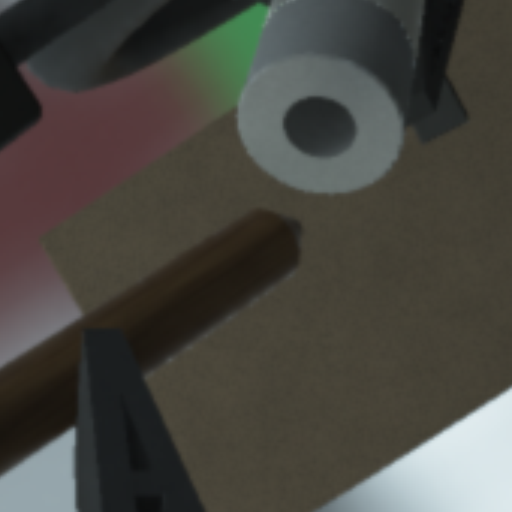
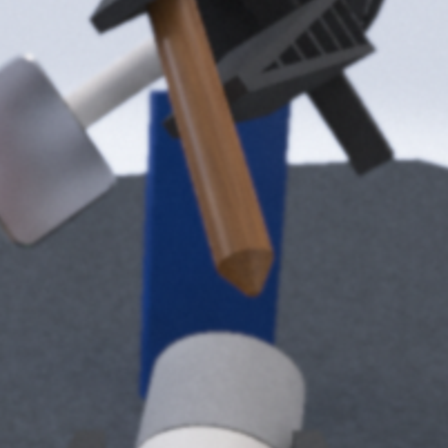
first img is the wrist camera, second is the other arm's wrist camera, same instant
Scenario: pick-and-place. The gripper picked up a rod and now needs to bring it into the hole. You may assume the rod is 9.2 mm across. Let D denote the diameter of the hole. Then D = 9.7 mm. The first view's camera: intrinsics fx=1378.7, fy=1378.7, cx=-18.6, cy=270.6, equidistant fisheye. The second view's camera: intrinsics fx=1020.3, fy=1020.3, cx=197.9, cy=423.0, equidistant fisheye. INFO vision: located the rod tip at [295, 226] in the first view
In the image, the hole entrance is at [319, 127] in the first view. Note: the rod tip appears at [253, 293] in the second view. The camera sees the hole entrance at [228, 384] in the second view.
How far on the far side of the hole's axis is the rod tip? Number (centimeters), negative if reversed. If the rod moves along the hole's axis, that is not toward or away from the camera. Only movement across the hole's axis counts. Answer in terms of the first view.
0.21
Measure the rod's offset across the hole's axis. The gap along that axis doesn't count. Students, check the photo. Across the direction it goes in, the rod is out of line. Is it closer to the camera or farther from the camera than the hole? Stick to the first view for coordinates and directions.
Farther
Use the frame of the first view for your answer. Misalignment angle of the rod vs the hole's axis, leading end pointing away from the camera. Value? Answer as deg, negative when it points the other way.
3
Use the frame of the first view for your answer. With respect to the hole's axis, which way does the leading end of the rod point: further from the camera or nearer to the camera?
Further
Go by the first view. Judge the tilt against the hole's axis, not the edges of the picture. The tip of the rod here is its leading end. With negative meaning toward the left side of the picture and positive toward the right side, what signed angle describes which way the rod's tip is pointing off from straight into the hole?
+28°
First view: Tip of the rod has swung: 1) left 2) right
2
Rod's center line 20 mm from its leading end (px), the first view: [190, 296]
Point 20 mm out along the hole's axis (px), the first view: [295, 223]
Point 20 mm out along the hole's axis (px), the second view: [244, 289]
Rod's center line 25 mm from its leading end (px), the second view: [216, 164]
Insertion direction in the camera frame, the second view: [-0.14, 0.77, -0.62]
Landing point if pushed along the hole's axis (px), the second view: [240, 379]
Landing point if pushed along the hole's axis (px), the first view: [317, 140]
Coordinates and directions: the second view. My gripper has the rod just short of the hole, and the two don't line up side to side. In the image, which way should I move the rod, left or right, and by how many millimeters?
Left, 1.5 mm
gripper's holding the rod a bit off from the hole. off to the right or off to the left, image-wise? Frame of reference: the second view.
to the right
